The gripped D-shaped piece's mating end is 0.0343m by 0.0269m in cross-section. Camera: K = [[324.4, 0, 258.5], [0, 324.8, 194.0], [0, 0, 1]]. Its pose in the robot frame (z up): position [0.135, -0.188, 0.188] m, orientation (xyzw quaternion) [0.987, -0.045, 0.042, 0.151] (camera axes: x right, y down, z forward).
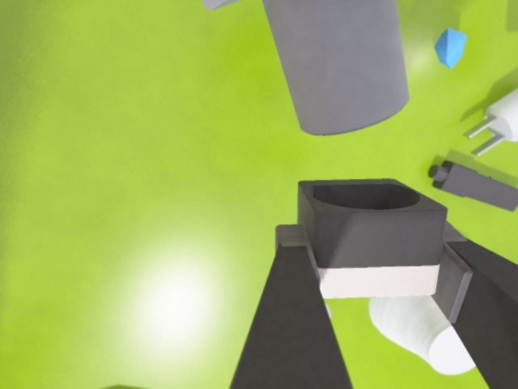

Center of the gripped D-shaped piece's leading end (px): x=352, y=114
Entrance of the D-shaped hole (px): x=361, y=192
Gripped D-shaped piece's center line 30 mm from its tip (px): x=329, y=14
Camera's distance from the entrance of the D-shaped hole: 11.8 cm
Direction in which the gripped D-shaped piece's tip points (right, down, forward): [0.33, 0.84, 0.43]
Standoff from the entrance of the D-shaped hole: 0.0263 m
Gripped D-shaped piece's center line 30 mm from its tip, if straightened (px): x=358, y=10
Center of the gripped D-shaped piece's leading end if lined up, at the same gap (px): x=367, y=114
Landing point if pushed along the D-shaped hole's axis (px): x=347, y=192
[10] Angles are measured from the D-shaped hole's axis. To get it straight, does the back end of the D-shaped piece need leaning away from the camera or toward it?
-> Away from the camera
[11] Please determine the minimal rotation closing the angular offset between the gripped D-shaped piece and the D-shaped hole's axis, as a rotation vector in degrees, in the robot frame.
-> [-8, 0, -20]
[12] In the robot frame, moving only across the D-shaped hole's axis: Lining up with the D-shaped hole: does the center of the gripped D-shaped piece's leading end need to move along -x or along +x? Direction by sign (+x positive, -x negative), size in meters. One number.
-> 0.0049
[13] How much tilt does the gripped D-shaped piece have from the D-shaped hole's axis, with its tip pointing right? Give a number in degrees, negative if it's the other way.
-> 15
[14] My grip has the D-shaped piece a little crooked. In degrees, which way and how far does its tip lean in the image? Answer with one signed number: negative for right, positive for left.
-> -15°
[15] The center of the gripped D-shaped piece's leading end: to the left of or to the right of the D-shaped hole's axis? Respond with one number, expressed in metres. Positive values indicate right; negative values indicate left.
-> -0.0047
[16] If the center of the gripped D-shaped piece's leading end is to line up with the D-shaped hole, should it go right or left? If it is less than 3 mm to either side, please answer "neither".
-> Right
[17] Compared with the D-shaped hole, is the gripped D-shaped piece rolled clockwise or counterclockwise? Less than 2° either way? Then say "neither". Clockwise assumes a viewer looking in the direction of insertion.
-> Counterclockwise
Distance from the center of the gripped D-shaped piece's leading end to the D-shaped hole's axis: 0.0049 m
